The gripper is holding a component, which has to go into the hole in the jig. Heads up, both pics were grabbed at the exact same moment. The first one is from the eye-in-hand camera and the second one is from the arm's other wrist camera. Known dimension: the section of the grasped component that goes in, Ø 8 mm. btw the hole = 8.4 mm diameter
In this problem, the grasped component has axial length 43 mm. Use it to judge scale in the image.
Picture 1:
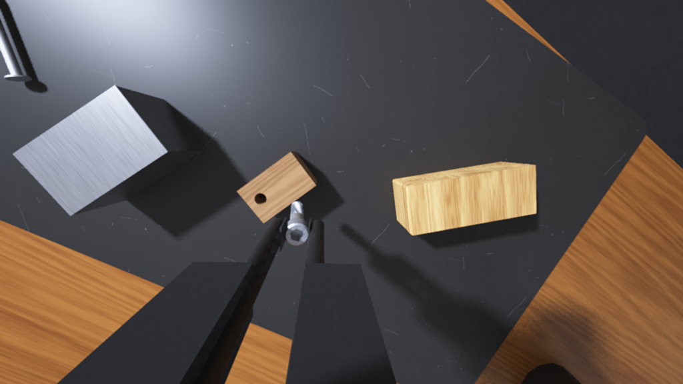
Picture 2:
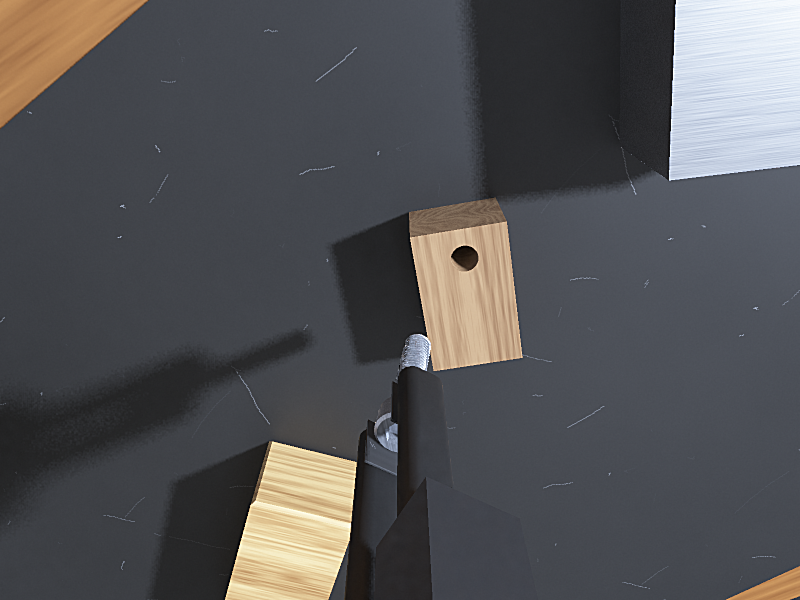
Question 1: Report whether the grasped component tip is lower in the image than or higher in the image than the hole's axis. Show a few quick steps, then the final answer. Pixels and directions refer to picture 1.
Tip at (297, 206), hole at (260, 199)
Gap along the axis ≈ 12.5 mm
Pushed straight in, it lands at (299, 202)
Its miss has a component of 4.2 px toward the bottom of the picture
Scale that way ≈ 1.39 px/mm
Offset = 4.2 / 1.39 = 3.0 mm
=> lower
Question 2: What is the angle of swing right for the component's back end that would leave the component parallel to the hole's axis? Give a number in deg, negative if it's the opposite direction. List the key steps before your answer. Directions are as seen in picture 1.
Tip at (297, 206)
30 mm back along its center line: (297, 224)
If it were straight, that would be at (291, 219)
The difference has a component of 5.4 px right
At about 1.86 px/mm, that's 5.4 / 1.86 = 2.9 mm
Its back end leans asin(2.9 / 30) = 6° that way, so its tip points left
=> -6
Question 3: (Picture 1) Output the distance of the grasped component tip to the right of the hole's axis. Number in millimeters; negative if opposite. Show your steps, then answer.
Tip at (297, 206), hole at (260, 199)
Gap along the axis ≈ 12.5 mm
Pushed straight in, it lands at (299, 202)
Its miss has a component of 38.3 px right
Scale that way ≈ 1.45 px/mm
Offset = 38.3 / 1.45 = 26.4 mm
=> 26.4
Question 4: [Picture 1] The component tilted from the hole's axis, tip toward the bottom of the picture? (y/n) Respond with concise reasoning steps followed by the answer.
Tip at (297, 206)
30 mm back along its center line: (297, 224)
If it were straight, that would be at (291, 219)
The difference has a component of 5.2 px toward the bottom of the picture
At about 1.76 px/mm, that's 5.2 / 1.76 = 3.0 mm
Its back end leans asin(3.0 / 30) = 6° that way, so its tip points toward the top of the picture
=> no
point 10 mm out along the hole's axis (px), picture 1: (256, 202)
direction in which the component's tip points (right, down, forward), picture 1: [-0.18, -0.27, 0.95]
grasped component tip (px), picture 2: (417, 344)
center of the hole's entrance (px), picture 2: (464, 258)
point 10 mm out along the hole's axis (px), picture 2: (467, 271)
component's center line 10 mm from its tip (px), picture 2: (414, 362)
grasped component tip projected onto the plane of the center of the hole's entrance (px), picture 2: (416, 326)
